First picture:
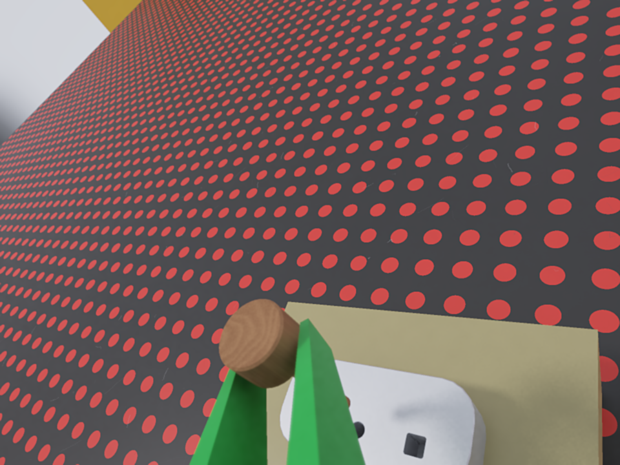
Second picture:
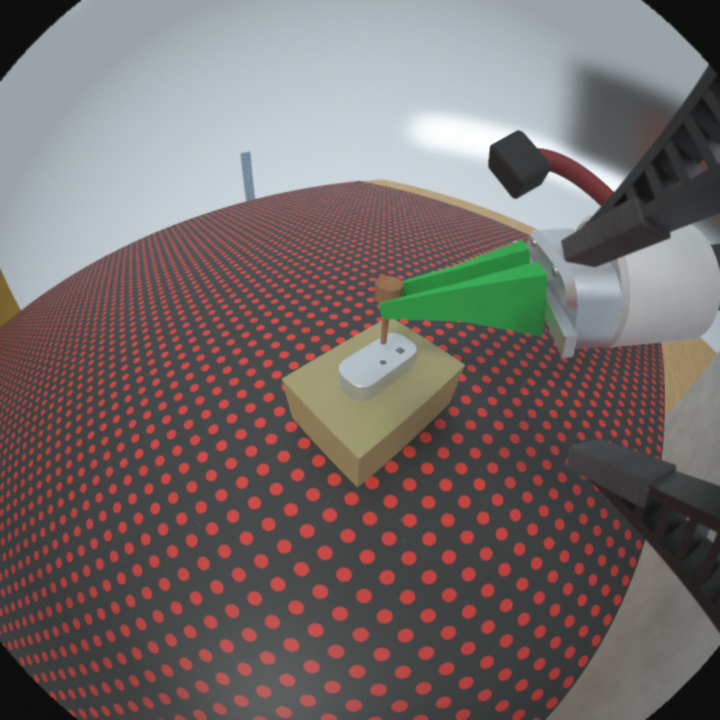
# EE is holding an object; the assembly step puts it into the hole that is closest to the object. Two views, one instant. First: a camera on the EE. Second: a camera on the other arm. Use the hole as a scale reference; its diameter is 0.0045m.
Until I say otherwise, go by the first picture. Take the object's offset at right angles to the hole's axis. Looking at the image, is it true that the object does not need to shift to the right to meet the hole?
Yes
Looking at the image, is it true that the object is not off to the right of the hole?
No
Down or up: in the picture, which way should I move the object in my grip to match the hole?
down
